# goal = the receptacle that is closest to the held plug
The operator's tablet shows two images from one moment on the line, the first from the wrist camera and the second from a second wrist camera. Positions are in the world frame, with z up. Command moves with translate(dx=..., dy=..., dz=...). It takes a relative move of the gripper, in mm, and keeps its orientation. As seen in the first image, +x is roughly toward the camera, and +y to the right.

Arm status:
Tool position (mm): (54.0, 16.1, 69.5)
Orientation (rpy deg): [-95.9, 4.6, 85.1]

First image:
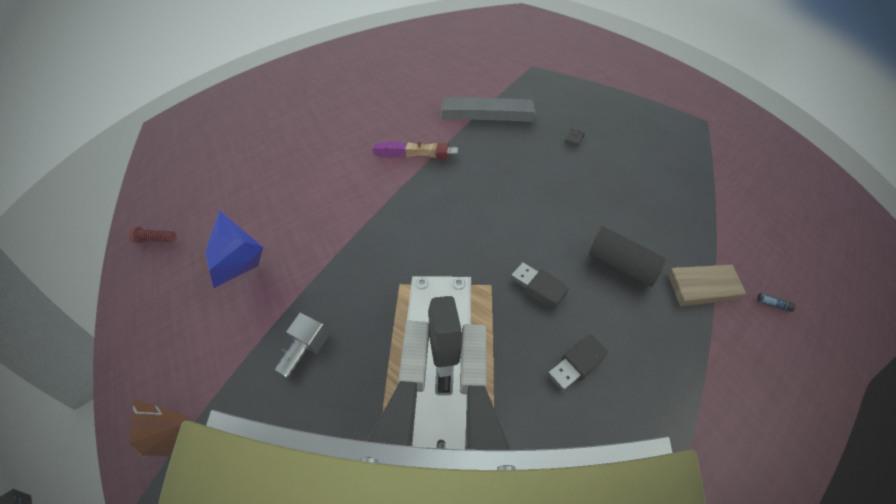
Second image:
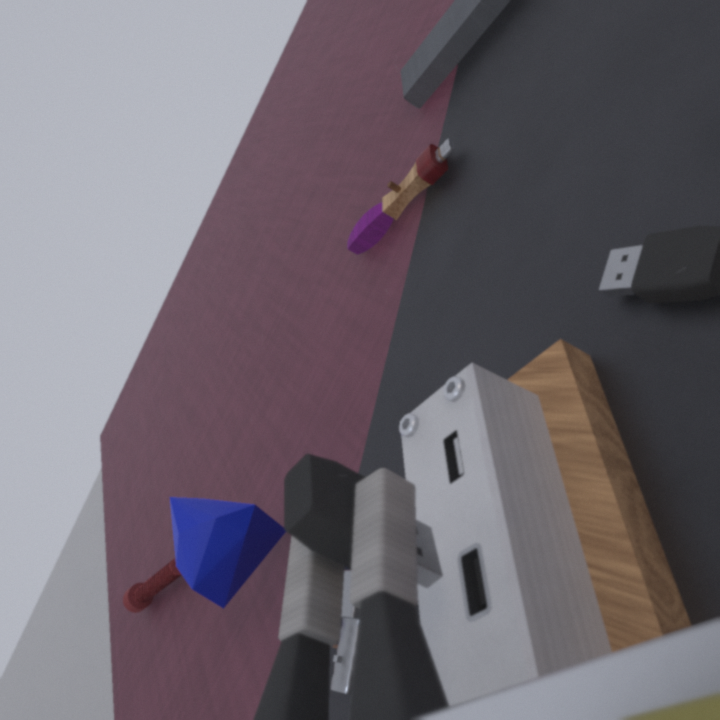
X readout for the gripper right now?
54.0 mm
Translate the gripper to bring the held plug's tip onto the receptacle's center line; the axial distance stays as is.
translate(dx=2.5, dy=-0.1, dz=0.0)
